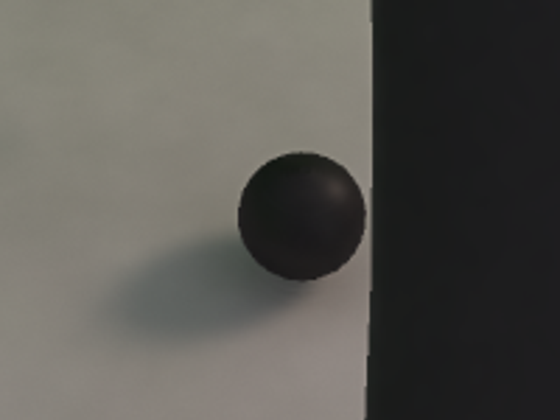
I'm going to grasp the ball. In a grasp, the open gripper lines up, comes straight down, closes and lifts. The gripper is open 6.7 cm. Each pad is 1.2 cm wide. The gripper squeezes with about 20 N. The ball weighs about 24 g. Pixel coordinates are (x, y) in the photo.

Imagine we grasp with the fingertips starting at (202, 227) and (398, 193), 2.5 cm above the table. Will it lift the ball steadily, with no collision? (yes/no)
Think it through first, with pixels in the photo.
Way in: clear.
The fingers overlap it by 1.7 cm from their tips.
Width at the pads: 4.0 cm
Once gripped, the pads press on it about 10° from head-on.
Weight: about 24 g
Center of mass: (301, 216), 0.1 cm horizontally from the middle of where it's gripped
The pads can hold that.
Answer: yes
